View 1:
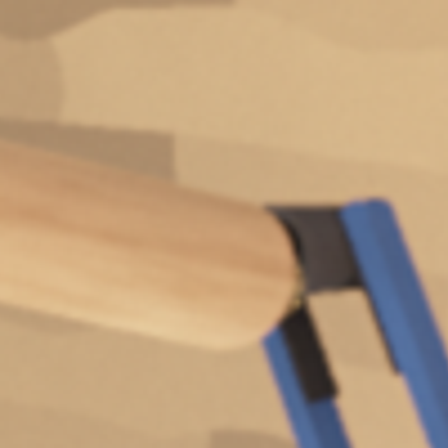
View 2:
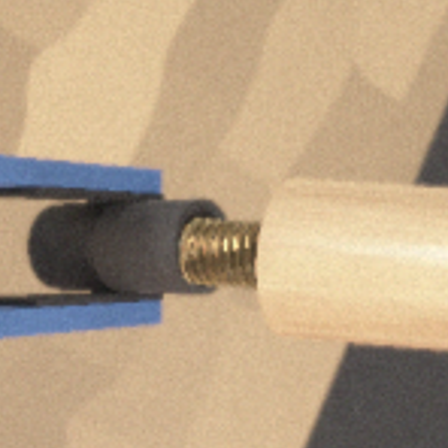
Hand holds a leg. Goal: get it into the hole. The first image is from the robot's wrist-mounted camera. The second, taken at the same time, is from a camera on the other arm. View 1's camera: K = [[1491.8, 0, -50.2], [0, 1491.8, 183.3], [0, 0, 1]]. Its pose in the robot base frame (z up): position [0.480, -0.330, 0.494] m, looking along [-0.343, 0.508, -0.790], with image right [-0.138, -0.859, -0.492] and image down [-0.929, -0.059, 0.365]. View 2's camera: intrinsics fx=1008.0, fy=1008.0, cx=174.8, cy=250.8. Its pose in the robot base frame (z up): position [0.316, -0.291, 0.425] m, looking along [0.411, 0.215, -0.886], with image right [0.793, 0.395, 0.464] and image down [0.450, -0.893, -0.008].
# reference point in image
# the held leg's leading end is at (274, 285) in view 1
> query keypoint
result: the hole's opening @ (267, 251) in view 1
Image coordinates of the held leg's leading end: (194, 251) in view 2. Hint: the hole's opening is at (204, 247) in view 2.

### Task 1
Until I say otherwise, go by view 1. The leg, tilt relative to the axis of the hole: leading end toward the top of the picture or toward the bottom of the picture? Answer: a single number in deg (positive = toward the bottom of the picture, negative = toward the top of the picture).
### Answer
9
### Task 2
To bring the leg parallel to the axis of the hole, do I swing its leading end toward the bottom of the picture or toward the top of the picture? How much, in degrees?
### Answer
Up, 9°
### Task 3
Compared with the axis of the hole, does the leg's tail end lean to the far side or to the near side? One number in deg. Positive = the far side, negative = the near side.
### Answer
-1
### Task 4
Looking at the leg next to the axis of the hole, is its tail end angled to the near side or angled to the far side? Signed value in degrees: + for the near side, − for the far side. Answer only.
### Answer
1
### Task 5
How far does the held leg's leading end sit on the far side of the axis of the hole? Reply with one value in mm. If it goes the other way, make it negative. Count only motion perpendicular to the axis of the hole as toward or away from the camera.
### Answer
-2
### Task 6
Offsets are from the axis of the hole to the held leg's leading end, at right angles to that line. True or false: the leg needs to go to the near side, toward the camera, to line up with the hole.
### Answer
False
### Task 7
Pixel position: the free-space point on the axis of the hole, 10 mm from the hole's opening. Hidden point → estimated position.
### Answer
(235, 253)
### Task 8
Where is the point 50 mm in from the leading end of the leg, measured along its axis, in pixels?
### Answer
(91, 242)
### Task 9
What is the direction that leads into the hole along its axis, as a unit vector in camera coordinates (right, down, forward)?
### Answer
[0.65, 0.01, 0.76]
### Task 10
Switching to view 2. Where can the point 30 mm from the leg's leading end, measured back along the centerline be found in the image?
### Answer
(391, 265)
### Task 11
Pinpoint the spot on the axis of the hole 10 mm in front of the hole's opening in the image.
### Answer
(258, 247)
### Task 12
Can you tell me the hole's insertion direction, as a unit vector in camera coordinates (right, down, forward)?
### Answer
[-0.78, 0.00, 0.63]
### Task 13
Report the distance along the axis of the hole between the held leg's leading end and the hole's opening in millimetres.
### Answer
2 mm
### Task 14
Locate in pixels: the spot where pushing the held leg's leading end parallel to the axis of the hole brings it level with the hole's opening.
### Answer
(181, 251)
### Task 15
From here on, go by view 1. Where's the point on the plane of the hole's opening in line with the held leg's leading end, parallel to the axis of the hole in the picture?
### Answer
(282, 284)
